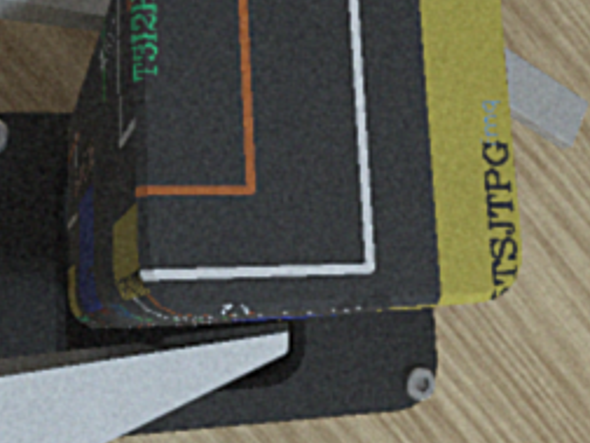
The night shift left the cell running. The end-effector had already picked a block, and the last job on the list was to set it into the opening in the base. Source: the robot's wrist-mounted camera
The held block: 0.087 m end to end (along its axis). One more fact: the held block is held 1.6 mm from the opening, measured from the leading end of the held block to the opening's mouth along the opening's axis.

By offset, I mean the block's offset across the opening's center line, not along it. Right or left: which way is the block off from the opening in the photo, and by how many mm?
Left, 1.5 mm
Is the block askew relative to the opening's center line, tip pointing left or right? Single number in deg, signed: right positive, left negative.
0
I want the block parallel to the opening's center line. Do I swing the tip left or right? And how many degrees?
0 deg
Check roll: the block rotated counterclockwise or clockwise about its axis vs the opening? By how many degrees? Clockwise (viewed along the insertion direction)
0 deg
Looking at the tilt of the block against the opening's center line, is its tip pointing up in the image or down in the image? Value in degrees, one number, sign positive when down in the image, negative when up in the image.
0
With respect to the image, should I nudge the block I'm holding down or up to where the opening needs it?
down
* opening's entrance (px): x=184, y=265
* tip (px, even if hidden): x=180, y=214
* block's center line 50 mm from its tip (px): x=247, y=168
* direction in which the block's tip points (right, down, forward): [-0.33, 0.16, 0.93]
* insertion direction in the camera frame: [-0.34, 0.15, 0.93]
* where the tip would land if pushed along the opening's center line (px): x=178, y=216
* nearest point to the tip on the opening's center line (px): x=186, y=265
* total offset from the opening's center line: 10.0 mm
